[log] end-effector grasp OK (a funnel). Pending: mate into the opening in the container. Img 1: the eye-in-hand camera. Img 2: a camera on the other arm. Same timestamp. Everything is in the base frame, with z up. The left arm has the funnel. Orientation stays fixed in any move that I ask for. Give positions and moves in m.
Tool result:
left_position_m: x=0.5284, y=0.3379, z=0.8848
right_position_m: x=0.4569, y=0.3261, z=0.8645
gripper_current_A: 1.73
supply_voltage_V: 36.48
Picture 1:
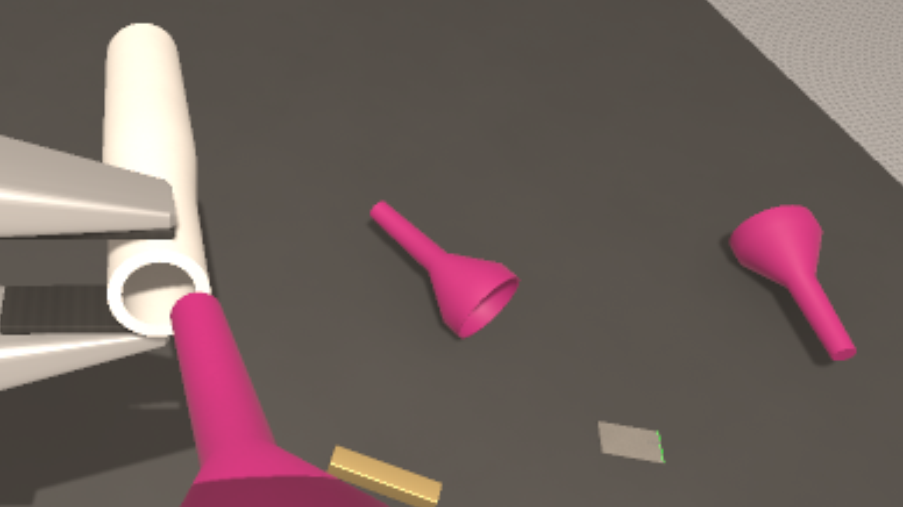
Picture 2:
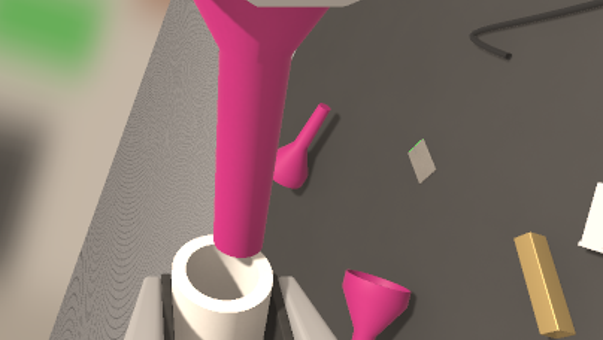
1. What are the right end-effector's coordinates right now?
x=0.4569, y=0.3261, z=0.8645
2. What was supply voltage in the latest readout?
36.48 V
